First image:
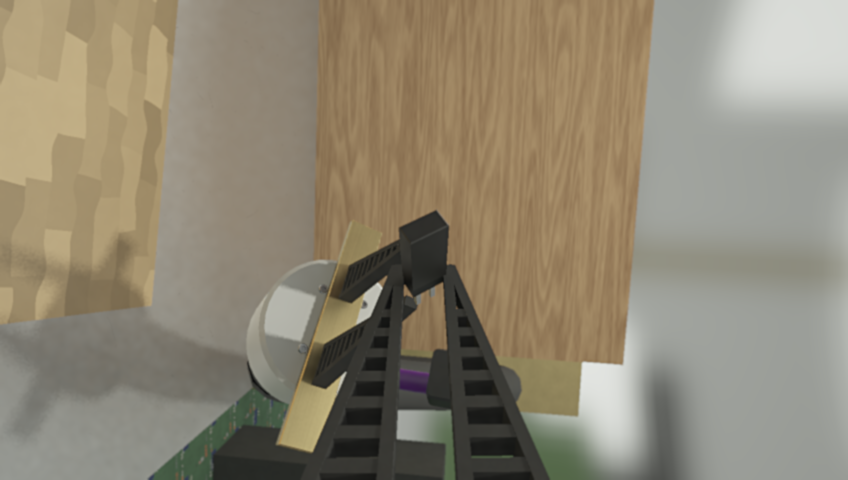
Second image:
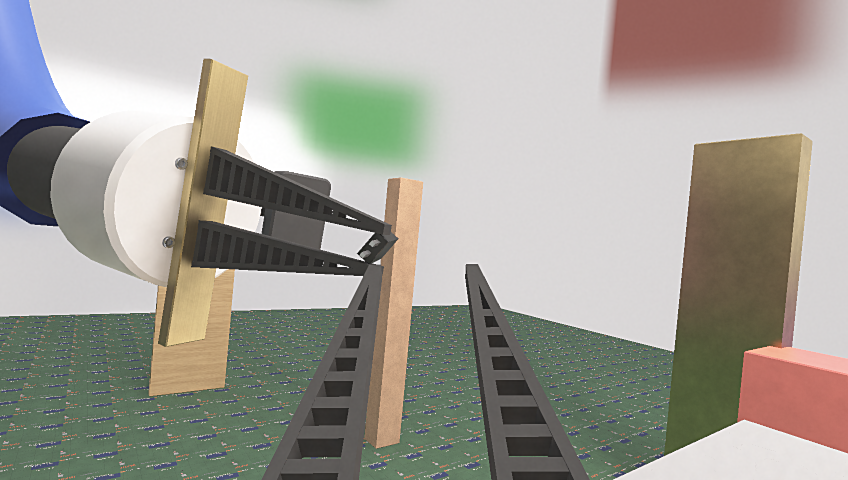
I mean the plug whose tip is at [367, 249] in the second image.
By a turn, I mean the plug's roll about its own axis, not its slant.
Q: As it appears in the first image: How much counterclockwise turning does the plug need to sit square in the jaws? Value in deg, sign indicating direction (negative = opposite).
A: -30
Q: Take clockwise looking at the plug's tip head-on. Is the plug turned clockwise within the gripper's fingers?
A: yes
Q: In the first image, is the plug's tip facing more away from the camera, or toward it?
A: away
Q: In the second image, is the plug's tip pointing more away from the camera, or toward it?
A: toward
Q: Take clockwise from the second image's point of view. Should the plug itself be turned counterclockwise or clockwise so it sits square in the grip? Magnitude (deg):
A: counterclockwise, 30°
